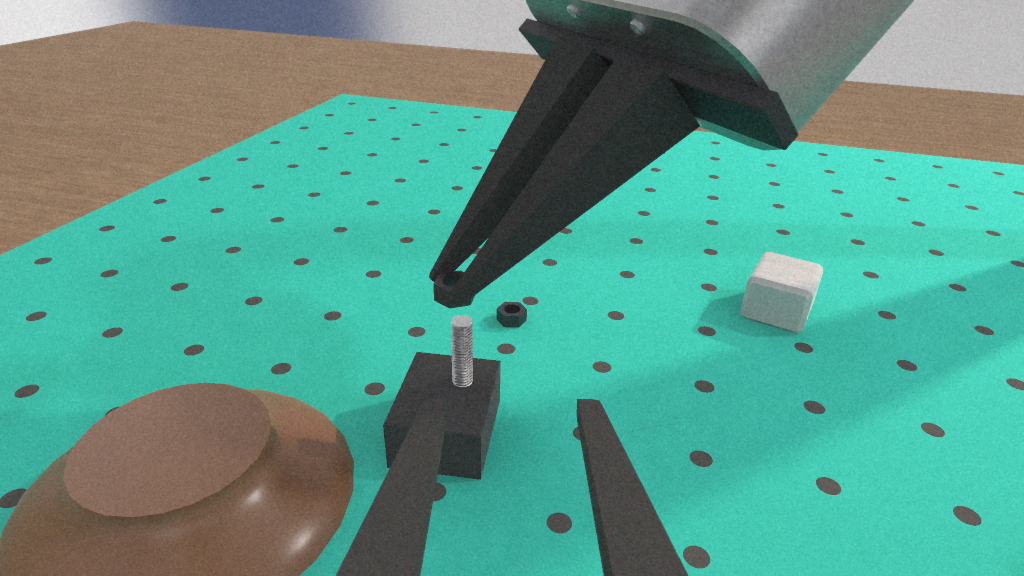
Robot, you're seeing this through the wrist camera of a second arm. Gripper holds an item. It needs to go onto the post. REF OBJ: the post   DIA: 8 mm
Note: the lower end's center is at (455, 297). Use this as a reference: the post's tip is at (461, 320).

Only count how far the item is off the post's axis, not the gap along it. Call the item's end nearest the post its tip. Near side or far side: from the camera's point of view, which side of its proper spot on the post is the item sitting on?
Near side
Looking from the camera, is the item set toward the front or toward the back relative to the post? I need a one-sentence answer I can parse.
It is set toward the front.
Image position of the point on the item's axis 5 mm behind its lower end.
(454, 285)
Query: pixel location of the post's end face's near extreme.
(461, 326)
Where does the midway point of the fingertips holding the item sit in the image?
(442, 291)
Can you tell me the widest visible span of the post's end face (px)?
22 px
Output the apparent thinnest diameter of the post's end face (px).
12 px
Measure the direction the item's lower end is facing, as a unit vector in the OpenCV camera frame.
[-0.03, 0.86, 0.51]
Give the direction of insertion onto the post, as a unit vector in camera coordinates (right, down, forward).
[-0.03, 0.86, 0.51]
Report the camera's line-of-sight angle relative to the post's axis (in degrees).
57°
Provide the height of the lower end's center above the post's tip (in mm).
10.9 mm
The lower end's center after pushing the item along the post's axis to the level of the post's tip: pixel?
(455, 324)
